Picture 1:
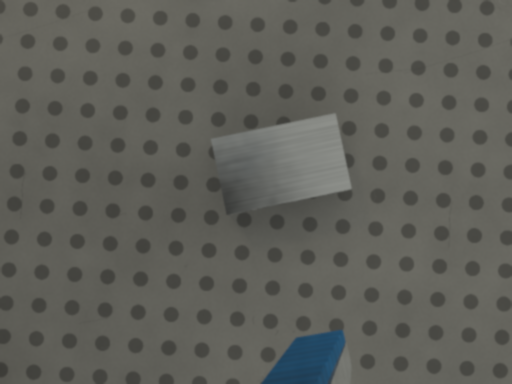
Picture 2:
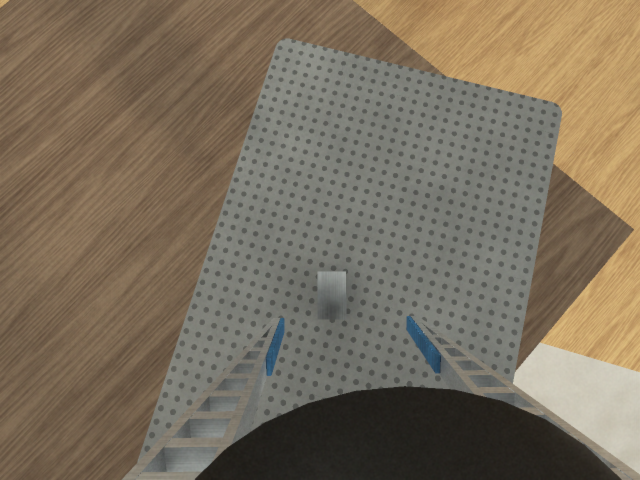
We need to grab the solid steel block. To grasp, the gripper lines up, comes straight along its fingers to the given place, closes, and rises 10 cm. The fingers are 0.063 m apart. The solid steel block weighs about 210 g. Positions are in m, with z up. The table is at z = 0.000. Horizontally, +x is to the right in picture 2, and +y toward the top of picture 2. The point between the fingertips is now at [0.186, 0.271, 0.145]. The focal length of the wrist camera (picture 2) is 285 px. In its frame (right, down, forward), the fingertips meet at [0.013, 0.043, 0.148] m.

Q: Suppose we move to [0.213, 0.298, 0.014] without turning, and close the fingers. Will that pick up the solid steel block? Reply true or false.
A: false
